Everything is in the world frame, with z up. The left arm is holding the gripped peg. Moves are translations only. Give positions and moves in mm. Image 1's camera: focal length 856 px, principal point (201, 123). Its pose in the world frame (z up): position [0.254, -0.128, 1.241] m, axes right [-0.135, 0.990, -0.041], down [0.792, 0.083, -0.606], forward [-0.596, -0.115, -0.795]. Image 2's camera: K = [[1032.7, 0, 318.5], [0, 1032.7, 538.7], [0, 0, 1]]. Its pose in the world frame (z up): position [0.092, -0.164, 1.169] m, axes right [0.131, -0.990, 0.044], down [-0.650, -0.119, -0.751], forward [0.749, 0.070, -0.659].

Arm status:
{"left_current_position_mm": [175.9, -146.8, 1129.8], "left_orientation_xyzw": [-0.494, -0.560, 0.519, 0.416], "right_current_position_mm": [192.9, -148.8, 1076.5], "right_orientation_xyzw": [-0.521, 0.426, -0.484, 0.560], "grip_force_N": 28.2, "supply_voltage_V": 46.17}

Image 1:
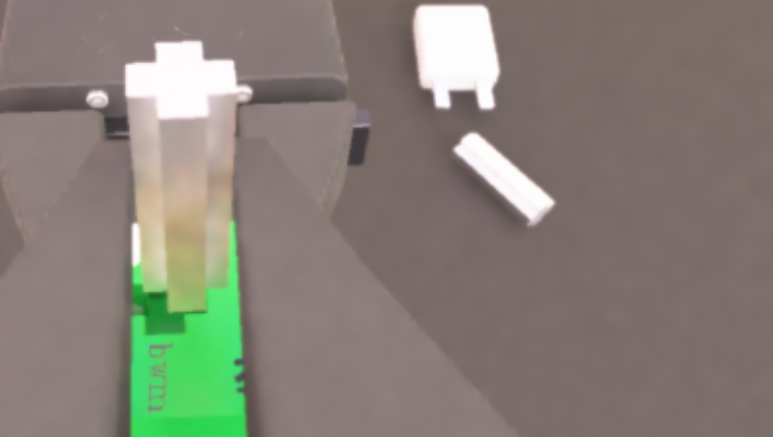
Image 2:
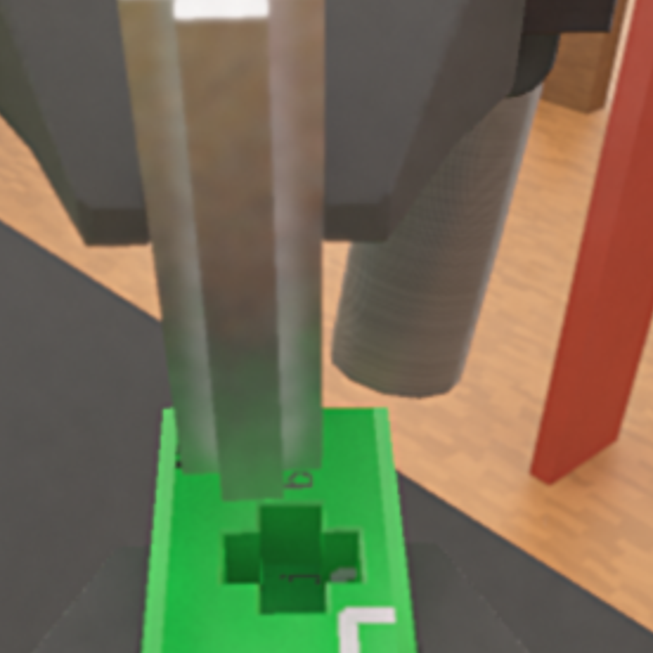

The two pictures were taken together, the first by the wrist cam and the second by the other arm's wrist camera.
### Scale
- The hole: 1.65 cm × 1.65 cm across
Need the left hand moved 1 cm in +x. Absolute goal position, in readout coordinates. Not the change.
[185.9, -146.8, 1129.8]

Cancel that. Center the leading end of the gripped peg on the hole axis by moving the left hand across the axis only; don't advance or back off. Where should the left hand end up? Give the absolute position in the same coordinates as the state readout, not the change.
[172.3, -151.9, 1129.2]
